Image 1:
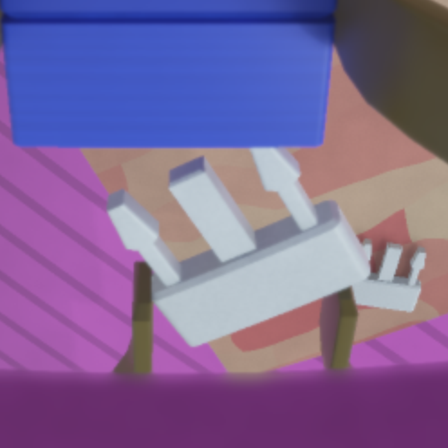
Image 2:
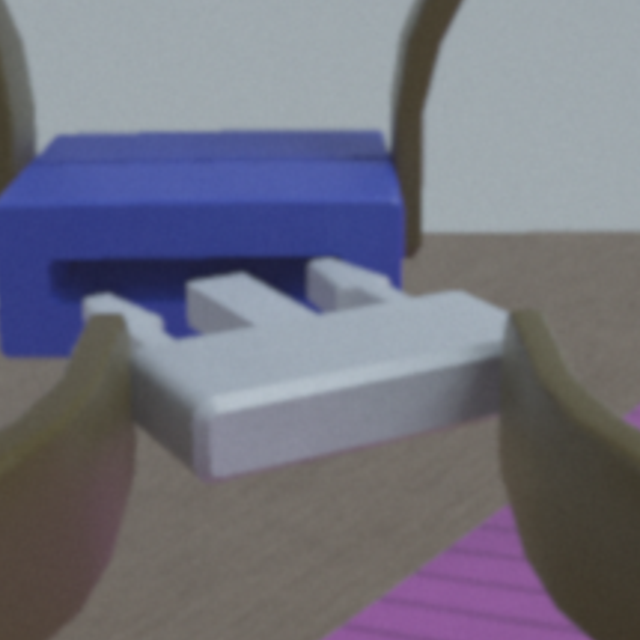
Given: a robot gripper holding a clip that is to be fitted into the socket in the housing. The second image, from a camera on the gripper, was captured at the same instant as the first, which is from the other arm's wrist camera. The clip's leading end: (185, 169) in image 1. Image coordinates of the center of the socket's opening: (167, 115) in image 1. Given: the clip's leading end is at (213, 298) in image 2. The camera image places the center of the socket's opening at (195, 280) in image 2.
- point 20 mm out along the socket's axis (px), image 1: (167, 217)
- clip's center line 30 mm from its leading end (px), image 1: (267, 287)
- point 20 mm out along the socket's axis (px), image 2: (179, 339)
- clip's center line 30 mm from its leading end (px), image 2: (364, 389)
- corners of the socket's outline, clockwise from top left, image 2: (47, 259), (344, 255), (344, 302), (50, 305)
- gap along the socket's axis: 9.5 mm
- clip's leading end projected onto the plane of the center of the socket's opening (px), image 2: (219, 272)
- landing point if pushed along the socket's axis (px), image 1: (185, 119)

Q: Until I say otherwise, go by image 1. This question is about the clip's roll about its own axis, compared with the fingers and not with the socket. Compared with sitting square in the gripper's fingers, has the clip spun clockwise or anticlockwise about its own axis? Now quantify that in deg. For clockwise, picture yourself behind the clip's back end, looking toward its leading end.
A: 0°

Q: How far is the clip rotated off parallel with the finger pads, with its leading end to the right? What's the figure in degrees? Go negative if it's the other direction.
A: -29

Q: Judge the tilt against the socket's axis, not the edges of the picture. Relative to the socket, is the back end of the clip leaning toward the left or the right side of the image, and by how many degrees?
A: Toward the right side, 29 degrees

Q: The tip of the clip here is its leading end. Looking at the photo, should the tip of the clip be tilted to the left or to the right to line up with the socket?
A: To the right.

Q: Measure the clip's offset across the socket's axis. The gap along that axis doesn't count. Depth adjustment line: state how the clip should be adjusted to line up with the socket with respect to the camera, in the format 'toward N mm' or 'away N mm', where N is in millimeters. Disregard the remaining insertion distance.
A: away 0.9 mm

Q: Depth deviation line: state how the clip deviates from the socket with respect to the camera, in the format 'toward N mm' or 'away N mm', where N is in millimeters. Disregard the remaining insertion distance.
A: toward 0.9 mm

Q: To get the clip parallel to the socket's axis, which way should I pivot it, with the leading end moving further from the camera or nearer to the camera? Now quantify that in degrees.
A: further, 1°

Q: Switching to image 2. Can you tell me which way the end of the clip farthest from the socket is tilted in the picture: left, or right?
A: Right

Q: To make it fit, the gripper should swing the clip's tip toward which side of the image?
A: Right
